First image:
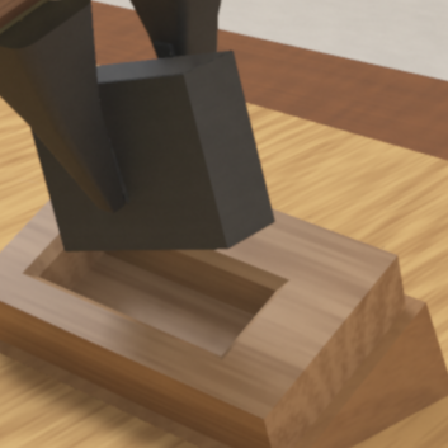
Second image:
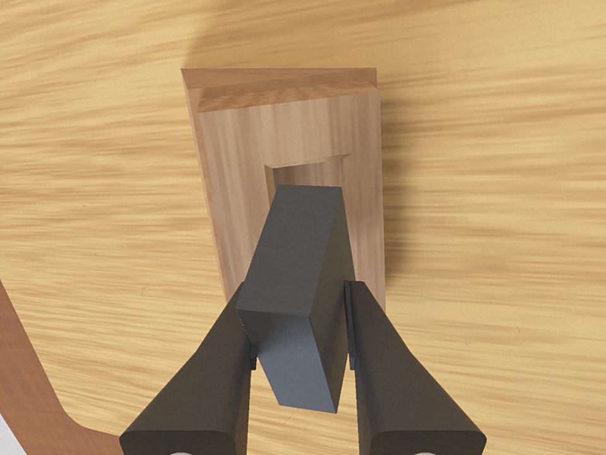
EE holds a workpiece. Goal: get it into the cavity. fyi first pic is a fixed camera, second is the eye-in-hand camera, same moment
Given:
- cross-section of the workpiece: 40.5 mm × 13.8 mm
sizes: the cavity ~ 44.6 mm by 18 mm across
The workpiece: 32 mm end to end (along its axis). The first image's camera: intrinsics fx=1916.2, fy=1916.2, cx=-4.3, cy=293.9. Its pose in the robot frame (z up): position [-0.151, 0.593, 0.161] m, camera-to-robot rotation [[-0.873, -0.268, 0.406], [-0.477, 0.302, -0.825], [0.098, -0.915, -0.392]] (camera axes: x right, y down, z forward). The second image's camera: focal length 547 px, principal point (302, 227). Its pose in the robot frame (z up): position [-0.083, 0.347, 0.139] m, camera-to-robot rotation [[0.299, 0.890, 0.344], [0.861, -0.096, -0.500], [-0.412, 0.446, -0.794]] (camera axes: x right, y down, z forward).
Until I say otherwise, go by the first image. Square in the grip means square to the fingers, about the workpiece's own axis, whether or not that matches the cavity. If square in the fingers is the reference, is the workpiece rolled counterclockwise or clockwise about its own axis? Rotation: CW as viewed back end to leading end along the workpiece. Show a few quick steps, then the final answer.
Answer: Across its leading end, its midline runs from (88, 239) to (252, 236)
Square in the fingers, that would run from (101, 233) to (239, 242)
So it's rolled about 10° counterclockwise
Answer: Counterclockwise

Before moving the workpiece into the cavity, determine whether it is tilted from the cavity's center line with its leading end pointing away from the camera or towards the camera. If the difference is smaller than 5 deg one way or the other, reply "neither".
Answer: Towards

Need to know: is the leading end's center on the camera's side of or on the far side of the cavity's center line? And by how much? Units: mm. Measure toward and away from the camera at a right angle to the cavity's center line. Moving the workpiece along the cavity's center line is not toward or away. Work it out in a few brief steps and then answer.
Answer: The first image: leading end at (166, 237), cavity at (152, 276)
The second image: leading end at (322, 246), cavity at (315, 244)
Let g be the gap along the axis, d the offset away from the first image's camera, and s the offset to the right in the first image
s ≈ 4.7 mm
In the first image it looks 6.1 mm out along the axis: 0.7 g + 0.71 d - 0.01 s = 6.1
In the second image it looks 1.5 mm across the axis (right is positive): -0.78 d - 0.63 s = 1.5
Solving: g = 14.6 mm, d = -5.7 mm
Answer: Camera's side, 5.7 mm

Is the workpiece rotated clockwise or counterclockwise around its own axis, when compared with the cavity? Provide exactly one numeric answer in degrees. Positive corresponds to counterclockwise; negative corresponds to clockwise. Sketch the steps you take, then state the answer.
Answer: Across its leading end, its midline runs from (88, 239) to (252, 236)
Matched to the cavity, that would run from (92, 237) to (248, 238)
So it's rolled about 3° counterclockwise
Answer: +3
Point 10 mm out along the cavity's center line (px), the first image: (141, 240)
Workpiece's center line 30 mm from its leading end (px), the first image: (125, 81)
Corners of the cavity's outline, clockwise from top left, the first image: (90, 210), (274, 283), (219, 349), (35, 270)
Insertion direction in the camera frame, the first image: [0.26, 0.67, 0.70]
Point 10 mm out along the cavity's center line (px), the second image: (321, 263)
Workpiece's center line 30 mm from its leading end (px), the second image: (293, 358)
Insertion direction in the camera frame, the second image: [-0.11, -0.44, 0.89]
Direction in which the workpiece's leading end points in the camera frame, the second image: [0.22, -0.75, 0.63]
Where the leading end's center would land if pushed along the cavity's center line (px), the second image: (314, 219)
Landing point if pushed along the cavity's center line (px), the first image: (181, 290)
